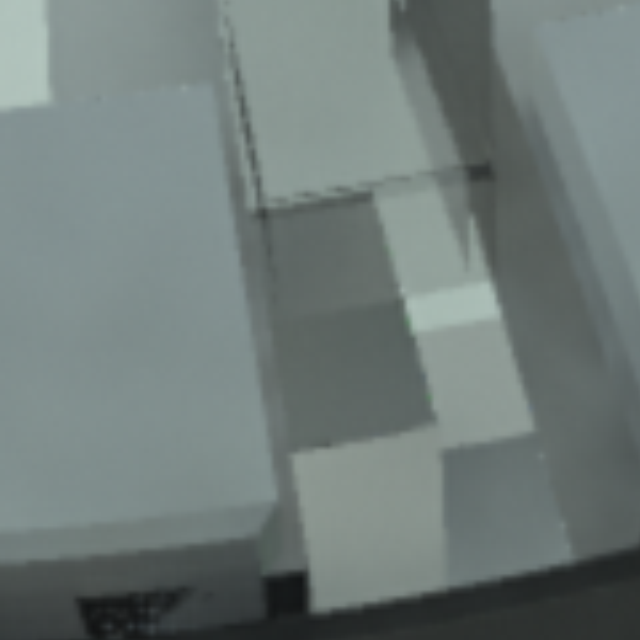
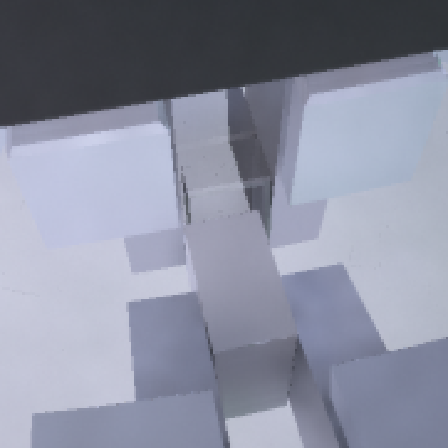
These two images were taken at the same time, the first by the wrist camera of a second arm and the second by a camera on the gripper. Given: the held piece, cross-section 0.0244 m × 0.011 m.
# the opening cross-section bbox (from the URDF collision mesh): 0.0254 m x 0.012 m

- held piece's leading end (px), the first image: (324, 312)
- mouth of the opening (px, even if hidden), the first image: (341, 170)
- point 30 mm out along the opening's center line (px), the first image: (360, 444)
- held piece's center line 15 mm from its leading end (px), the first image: (339, 444)
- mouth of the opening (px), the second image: (228, 239)
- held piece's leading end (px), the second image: (222, 263)
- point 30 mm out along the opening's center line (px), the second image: (268, 399)
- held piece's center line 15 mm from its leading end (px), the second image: (245, 347)
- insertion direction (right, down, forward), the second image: [-0.11, -0.64, 0.76]
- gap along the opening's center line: 8.2 mm
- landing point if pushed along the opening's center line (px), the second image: (212, 222)
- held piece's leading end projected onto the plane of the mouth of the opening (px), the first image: (317, 227)
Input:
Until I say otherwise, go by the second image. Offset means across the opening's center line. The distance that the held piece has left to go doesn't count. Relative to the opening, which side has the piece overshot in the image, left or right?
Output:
Left
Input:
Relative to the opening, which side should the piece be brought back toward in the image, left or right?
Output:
Right
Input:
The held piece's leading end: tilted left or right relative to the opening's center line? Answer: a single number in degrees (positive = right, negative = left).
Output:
-1
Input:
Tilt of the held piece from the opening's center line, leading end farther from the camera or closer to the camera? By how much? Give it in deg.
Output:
1° closer
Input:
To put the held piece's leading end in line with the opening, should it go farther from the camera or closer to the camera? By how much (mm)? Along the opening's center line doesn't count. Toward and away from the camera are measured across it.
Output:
5.7 mm farther
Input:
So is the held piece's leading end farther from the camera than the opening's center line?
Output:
no
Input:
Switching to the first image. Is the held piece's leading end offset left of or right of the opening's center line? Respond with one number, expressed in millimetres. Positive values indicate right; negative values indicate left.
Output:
-1.9
